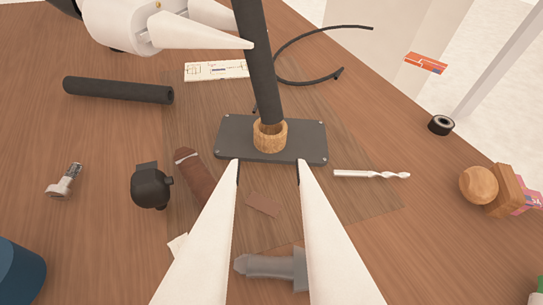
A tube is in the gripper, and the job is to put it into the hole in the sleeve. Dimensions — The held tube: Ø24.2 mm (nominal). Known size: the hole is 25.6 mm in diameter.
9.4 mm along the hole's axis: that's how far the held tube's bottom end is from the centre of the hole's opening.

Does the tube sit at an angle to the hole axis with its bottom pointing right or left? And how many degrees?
14° right
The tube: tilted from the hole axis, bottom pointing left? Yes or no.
no
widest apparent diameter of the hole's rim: 24 px
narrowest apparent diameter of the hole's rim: 16 px
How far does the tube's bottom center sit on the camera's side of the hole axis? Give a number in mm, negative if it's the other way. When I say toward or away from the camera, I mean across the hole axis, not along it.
-0.8
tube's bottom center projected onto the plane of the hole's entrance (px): [272, 125]
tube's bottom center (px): [272, 119]
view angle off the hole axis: 47°
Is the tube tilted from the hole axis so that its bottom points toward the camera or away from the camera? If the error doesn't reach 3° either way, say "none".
toward
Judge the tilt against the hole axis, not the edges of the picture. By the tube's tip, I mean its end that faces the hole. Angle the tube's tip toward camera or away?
away
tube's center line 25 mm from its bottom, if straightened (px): [273, 99]
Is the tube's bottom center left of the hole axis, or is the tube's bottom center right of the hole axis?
right
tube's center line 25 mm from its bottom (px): [267, 96]
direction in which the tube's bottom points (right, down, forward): [0.20, 0.81, 0.56]
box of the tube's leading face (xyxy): [261, 113, 283, 125]
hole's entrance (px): [270, 126]
